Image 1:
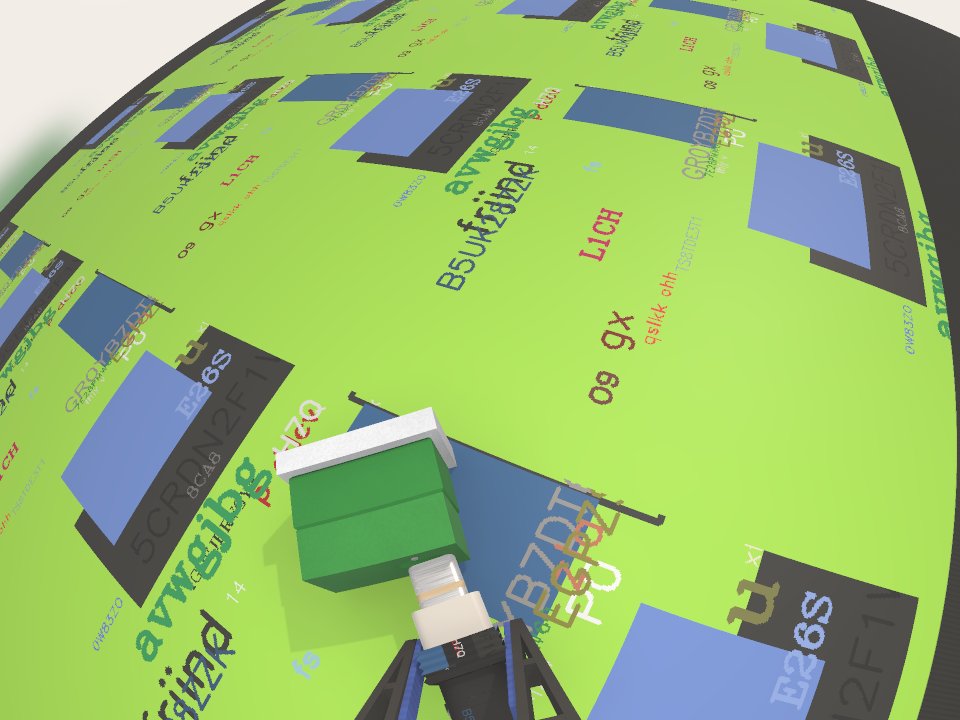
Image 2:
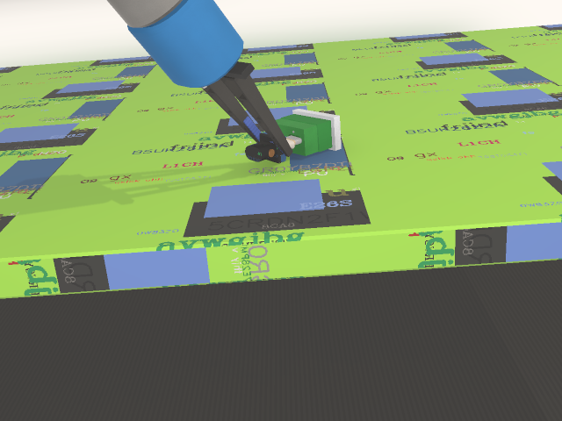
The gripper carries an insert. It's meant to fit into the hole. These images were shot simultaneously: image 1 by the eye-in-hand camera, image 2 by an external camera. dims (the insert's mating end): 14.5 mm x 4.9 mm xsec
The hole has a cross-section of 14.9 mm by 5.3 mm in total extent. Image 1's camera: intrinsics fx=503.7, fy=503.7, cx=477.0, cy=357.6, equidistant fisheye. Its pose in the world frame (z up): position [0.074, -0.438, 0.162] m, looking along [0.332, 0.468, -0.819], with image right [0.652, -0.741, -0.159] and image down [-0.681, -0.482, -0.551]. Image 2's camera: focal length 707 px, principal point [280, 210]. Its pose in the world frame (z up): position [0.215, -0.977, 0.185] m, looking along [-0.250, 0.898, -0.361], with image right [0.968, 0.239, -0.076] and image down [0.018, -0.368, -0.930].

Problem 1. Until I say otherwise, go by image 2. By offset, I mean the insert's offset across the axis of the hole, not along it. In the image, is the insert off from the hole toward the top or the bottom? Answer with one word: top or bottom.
bottom

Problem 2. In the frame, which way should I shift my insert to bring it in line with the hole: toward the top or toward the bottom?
top

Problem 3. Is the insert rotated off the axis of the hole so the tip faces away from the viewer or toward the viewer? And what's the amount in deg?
Away, 6°

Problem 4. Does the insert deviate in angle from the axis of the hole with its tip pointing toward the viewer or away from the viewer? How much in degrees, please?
Away, 6°

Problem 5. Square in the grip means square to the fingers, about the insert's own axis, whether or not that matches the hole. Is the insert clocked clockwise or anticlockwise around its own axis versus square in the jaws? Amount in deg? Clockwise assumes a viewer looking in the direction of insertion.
Clockwise, 5°

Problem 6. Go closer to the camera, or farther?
Farther.
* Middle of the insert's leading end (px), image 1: [430, 562]
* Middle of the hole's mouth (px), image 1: [419, 561]
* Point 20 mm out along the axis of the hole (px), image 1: [435, 626]
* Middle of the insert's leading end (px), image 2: [295, 139]
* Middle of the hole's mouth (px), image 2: [294, 137]
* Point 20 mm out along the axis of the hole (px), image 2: [277, 143]
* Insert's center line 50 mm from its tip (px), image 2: [256, 152]
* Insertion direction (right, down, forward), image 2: [0.74, -0.30, 0.61]
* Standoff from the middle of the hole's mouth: 0.8 mm
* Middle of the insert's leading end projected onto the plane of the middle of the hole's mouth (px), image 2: [296, 139]
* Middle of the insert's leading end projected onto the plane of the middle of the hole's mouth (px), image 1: [430, 559]
